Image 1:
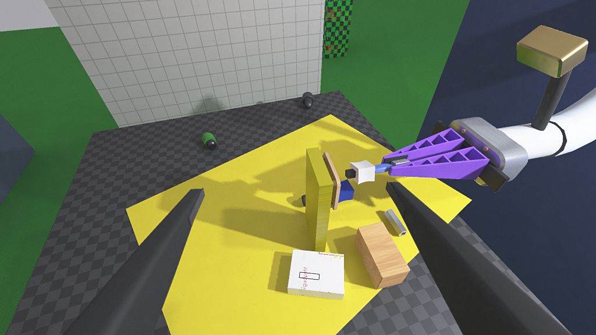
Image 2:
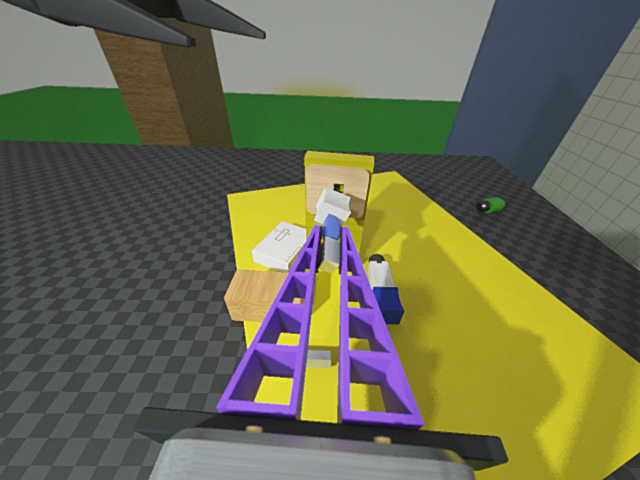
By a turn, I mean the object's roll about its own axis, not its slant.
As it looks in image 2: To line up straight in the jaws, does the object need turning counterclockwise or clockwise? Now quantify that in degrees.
counterclockwise, 21 degrees
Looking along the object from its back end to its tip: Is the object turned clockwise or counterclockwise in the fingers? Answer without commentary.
clockwise
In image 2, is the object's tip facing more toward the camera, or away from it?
away
